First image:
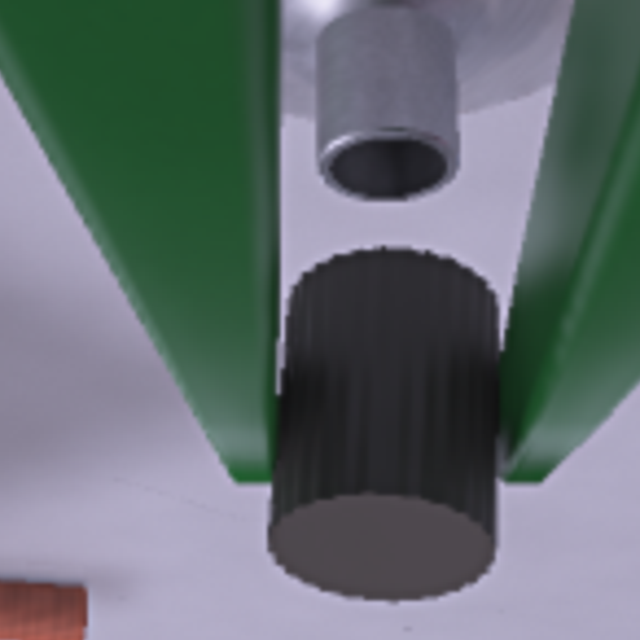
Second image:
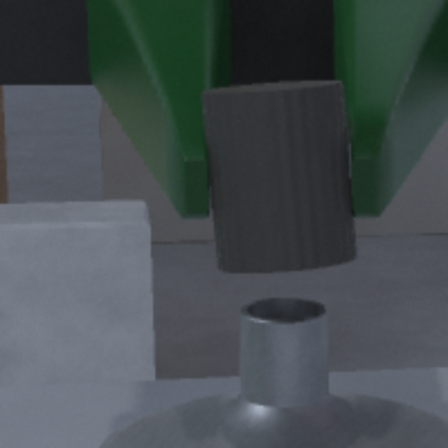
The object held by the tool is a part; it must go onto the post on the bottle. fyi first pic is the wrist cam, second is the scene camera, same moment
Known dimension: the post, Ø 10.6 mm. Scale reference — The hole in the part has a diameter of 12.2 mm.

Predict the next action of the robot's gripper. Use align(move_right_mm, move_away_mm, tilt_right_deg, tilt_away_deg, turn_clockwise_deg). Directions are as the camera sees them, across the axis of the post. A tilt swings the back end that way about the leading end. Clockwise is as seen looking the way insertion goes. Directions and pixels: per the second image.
align(-0.6, 7.7, 4, -8, 0)
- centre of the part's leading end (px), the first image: (393, 310)
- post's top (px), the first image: (388, 168)
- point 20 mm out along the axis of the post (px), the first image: (395, 415)
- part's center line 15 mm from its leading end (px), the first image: (384, 481)
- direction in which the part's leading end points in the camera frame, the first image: [0.07, -0.85, 0.53]
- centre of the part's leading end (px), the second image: (287, 262)
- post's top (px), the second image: (283, 309)
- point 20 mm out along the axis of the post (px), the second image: (281, 147)
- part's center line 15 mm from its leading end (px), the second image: (276, 135)
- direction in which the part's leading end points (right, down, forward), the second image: [0.07, 0.98, 0.16]
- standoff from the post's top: 7.9 mm
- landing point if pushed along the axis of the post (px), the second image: (288, 327)
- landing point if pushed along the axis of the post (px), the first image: (390, 219)
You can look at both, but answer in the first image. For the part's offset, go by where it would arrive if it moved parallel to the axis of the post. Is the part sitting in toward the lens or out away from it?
out
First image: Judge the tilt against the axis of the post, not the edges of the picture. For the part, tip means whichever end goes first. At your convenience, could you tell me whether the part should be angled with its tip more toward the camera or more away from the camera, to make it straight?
Toward
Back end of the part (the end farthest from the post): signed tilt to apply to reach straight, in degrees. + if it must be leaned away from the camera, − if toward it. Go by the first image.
8.2°
